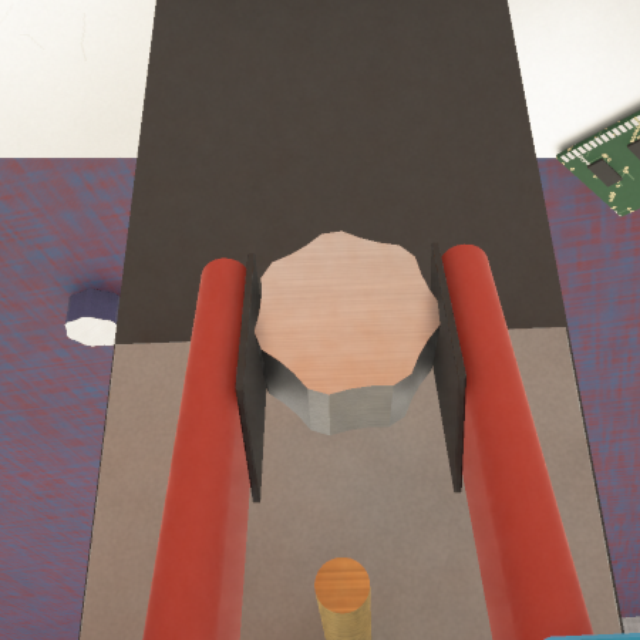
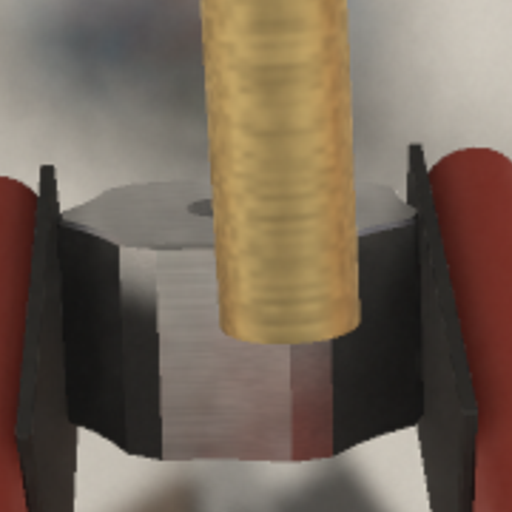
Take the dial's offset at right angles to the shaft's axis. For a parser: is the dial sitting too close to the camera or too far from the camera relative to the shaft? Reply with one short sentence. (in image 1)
It is too far from the camera.

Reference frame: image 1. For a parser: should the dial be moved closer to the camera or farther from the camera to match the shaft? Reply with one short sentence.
It should be moved closer to the camera.

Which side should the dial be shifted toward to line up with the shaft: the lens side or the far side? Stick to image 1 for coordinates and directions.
the lens side

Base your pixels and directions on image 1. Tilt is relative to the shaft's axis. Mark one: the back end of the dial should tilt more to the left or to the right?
left

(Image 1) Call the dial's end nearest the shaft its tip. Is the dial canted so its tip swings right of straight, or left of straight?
Left

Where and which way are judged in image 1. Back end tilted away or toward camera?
toward

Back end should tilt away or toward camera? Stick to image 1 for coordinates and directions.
away

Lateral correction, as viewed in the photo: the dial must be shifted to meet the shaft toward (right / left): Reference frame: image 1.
Left

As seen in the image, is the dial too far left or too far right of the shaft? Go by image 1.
Too far right

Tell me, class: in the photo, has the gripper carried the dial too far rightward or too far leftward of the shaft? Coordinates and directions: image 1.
It has carried it too far rightward.
